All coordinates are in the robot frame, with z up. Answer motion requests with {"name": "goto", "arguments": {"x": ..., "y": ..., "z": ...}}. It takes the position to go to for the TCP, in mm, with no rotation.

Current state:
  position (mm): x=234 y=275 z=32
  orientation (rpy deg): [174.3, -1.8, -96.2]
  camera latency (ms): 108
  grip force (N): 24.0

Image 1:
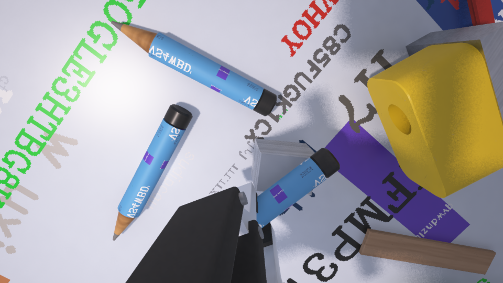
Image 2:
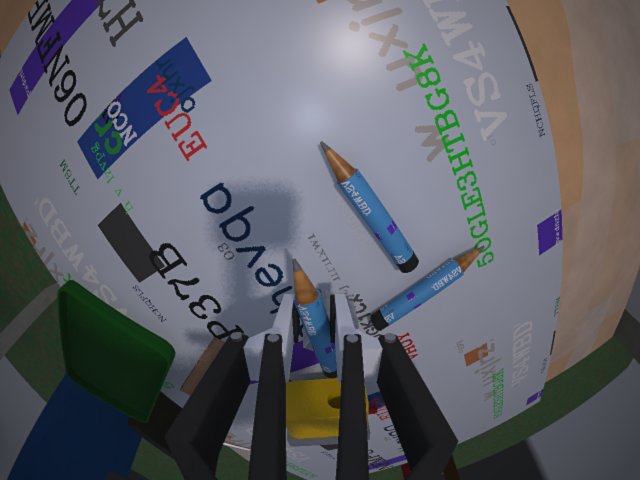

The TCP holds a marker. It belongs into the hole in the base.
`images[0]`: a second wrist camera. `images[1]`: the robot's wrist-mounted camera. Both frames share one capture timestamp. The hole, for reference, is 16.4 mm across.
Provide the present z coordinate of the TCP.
32
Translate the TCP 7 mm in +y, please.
{"name": "goto", "arguments": {"x": 234, "y": 282, "z": 32}}
